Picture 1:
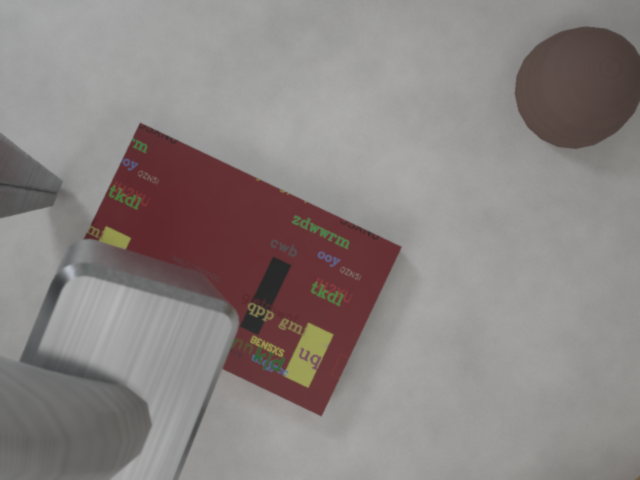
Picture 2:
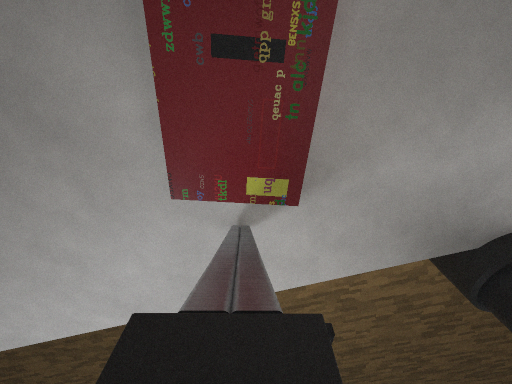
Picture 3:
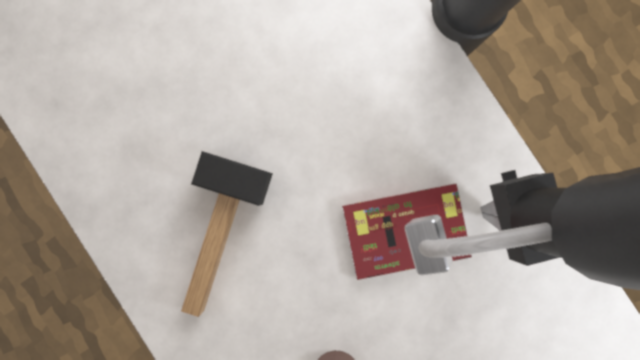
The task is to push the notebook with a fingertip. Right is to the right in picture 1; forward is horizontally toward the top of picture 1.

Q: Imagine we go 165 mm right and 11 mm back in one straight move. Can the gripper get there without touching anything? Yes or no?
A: No
